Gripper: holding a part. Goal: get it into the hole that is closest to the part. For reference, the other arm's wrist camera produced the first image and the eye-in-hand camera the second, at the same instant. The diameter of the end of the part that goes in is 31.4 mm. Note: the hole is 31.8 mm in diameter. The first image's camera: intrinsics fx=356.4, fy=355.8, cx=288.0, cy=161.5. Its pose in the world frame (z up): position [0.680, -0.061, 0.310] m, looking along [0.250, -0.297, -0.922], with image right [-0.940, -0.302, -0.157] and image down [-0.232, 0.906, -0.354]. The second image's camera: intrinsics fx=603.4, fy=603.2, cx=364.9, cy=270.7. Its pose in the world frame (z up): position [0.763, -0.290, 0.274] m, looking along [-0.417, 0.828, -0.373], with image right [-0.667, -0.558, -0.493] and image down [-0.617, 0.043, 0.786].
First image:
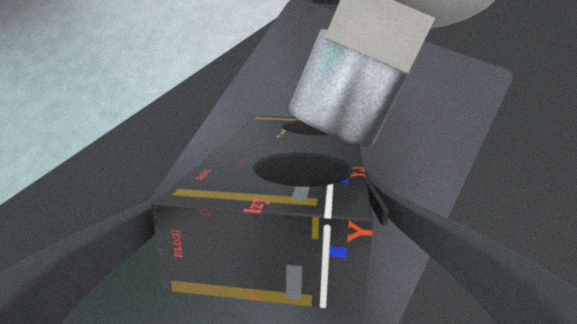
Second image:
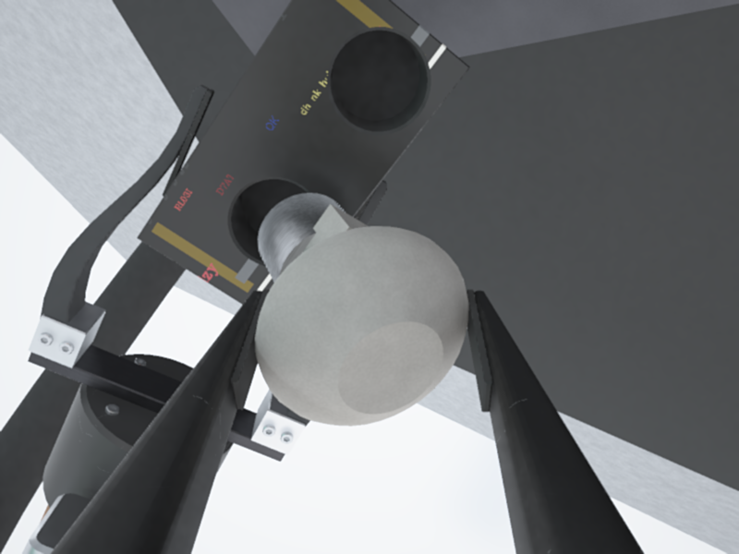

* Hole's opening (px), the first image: (302, 167)
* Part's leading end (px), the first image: (329, 127)
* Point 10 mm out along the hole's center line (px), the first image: (303, 138)
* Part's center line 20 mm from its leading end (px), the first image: (355, 72)
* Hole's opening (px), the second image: (275, 223)
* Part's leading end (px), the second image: (303, 234)
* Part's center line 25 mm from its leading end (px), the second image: (327, 271)
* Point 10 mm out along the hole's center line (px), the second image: (272, 233)
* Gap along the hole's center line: 12.6 mm
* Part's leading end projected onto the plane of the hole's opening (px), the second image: (305, 223)
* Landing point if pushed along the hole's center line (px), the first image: (328, 162)

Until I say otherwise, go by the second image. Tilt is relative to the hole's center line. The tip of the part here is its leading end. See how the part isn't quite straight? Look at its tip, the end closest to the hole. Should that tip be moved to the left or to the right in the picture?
Right

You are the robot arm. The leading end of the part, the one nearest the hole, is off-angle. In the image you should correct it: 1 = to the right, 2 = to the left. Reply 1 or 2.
1

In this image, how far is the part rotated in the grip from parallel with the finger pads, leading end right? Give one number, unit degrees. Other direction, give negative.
-24

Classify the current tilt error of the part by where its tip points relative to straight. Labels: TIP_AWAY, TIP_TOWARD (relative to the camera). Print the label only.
TIP_TOWARD

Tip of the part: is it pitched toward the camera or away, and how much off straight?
Toward, 2°

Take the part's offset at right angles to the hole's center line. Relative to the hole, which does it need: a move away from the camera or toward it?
away

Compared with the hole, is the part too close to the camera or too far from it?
Too close

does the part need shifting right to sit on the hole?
no
